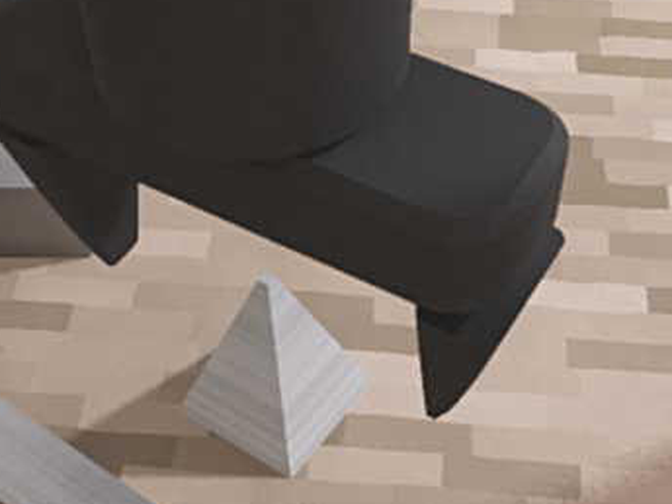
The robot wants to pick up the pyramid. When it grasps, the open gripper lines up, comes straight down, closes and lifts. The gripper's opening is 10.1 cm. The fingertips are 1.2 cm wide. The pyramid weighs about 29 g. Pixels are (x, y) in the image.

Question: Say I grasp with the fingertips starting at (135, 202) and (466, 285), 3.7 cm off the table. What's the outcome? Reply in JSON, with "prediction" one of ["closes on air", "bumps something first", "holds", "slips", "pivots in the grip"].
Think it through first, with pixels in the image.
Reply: Way in: clear.
Between the pads: nothing. They close 1.3 cm to the side of it.
Answer: {"prediction": "closes on air"}
